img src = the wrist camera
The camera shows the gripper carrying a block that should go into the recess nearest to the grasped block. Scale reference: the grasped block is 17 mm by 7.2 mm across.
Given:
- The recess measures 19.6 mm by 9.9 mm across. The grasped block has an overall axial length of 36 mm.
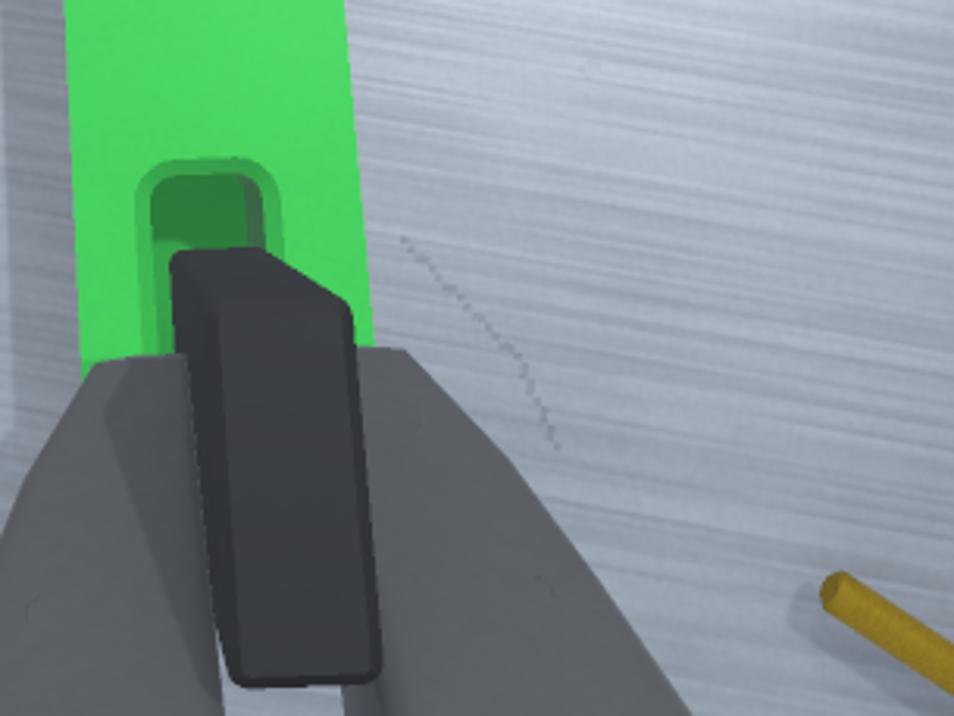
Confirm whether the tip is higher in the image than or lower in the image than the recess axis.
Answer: lower
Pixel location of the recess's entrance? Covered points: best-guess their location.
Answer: (213, 293)
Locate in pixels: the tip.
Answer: (226, 372)
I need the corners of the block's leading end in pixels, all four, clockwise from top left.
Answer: (177, 259), (259, 255), (277, 490), (192, 494)
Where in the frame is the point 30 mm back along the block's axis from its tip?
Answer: (277, 462)
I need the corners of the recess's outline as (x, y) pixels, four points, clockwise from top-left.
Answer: (148, 177), (262, 172), (280, 412), (162, 418)
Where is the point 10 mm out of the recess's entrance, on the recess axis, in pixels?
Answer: (224, 306)
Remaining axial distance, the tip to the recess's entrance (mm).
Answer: Unclear when looking along the axis: about 16 to 31 mm. A look from the side would settle it.
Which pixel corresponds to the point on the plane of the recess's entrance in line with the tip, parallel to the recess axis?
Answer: (202, 331)
